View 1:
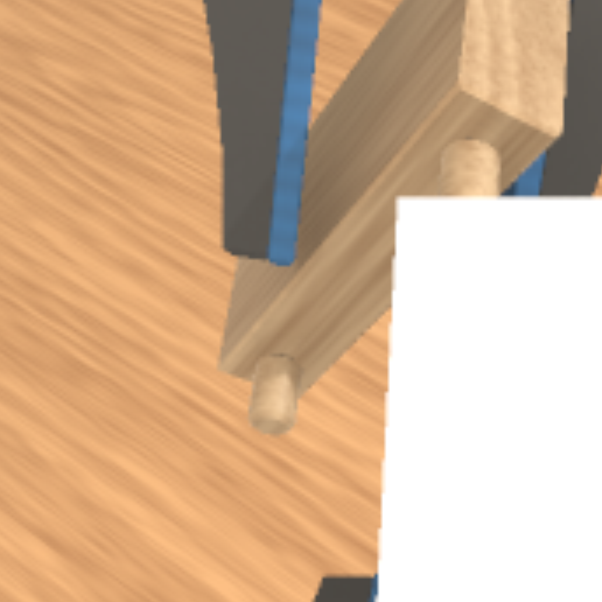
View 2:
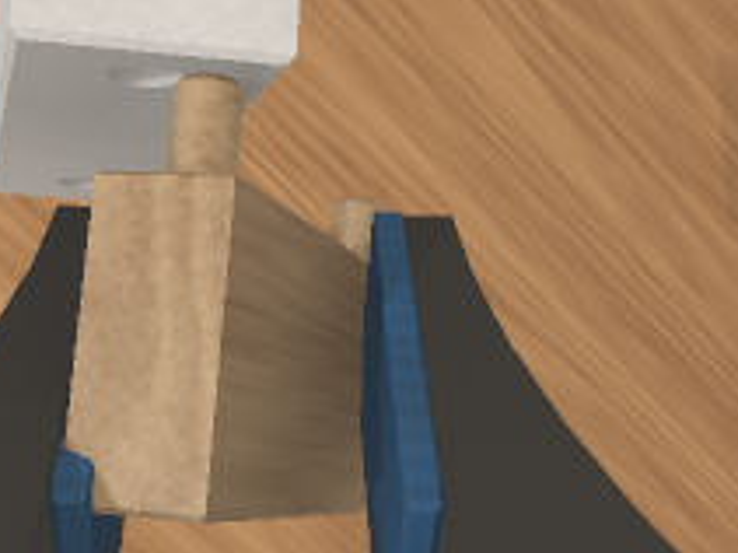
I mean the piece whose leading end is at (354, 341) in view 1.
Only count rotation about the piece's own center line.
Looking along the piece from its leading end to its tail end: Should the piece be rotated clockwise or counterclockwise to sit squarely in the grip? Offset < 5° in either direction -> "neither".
Counterclockwise
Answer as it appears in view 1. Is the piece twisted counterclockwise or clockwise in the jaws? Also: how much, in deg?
20° clockwise
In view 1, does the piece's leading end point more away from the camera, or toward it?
Toward
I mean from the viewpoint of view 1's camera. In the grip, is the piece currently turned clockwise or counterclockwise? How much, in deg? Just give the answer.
20° clockwise
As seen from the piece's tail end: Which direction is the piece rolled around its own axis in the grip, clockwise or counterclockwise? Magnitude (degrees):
20° counterclockwise
